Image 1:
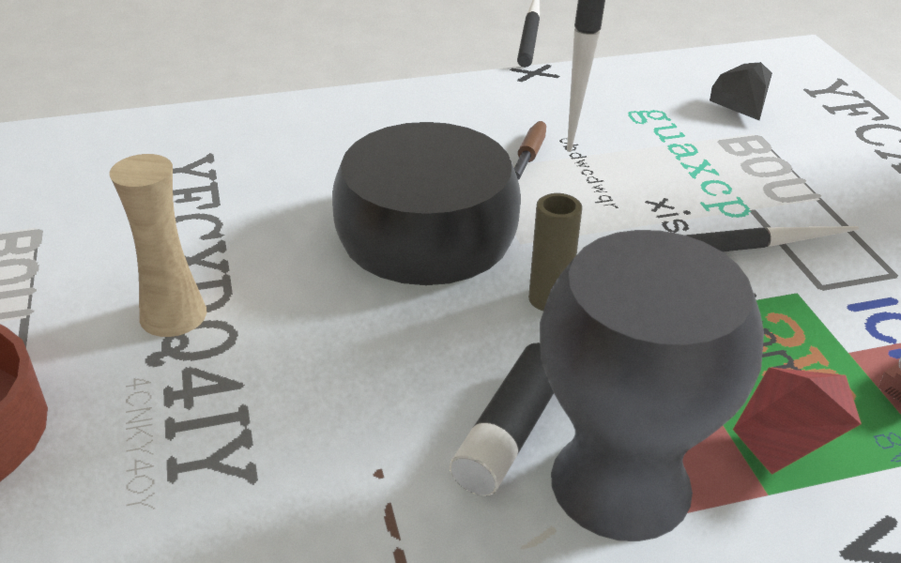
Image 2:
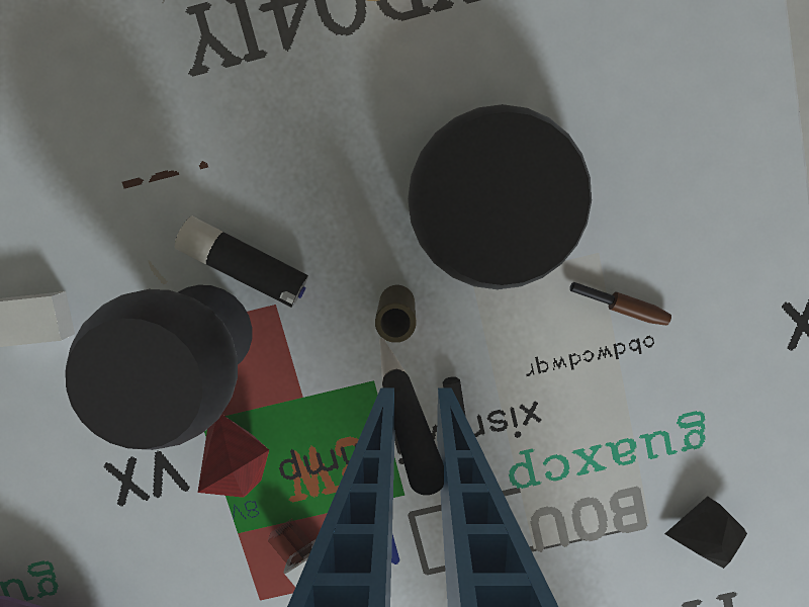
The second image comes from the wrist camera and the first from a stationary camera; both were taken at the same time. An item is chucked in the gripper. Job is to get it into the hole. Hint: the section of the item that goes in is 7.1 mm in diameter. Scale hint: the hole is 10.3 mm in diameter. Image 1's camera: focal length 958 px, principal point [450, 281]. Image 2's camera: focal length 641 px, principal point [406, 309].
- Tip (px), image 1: [569, 151]
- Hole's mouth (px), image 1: [559, 204]
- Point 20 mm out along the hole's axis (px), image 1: [565, 149]
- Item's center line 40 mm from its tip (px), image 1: [589, 15]
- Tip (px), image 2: [381, 340]
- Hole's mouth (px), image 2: [395, 323]
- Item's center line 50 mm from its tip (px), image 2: [403, 403]
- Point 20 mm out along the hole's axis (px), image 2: [394, 336]
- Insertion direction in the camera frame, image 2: [0.00, -0.20, 0.98]
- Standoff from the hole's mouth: 21.8 mm
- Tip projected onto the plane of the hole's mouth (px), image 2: [384, 324]
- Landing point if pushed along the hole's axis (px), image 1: [562, 212]
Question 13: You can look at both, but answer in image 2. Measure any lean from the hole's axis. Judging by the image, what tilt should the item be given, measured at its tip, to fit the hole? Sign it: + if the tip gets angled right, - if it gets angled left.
8.0°
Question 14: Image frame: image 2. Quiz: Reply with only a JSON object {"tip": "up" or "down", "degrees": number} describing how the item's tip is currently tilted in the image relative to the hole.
{"tip": "up", "degrees": 3.6}
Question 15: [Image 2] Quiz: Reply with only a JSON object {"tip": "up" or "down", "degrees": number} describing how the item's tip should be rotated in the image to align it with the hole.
{"tip": "down", "degrees": 3.6}
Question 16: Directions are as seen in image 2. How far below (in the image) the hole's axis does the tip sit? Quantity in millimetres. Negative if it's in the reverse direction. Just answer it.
0.5
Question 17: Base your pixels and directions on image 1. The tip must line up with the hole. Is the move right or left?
Left
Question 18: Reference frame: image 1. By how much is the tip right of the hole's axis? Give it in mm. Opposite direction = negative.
1.2
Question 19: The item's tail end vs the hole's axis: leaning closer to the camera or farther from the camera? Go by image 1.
Farther
